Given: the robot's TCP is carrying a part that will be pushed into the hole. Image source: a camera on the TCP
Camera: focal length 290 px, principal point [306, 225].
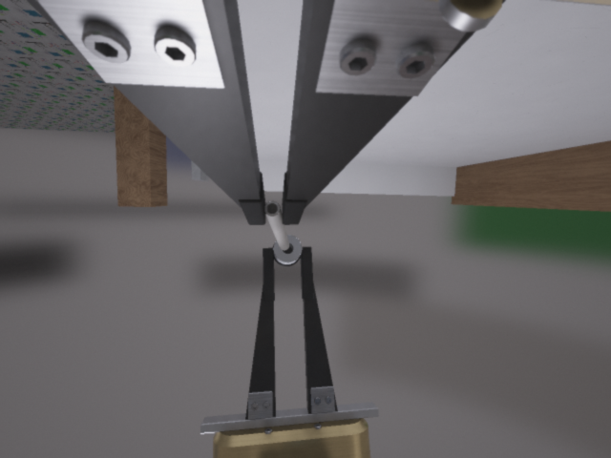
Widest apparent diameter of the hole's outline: 11 px
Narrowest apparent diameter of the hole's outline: 11 px
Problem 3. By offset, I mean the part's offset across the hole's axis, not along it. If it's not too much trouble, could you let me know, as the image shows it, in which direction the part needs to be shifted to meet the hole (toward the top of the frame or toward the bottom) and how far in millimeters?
Toward the bottom of the frame, 2 mm
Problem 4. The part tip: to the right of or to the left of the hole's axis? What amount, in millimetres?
Left, 3 mm
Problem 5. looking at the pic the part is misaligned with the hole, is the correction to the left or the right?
to the right
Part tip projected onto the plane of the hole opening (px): [284, 245]
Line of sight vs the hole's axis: 8°
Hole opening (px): [287, 248]
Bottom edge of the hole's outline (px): [287, 254]
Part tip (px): [284, 245]
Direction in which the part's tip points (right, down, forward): [-0.01, 0.26, 0.97]
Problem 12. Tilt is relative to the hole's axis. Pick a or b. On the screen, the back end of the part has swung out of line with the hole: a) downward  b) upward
b
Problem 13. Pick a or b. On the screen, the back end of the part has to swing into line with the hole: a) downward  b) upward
a
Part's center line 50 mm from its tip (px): [279, 229]
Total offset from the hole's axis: 4 mm
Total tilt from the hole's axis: 6°
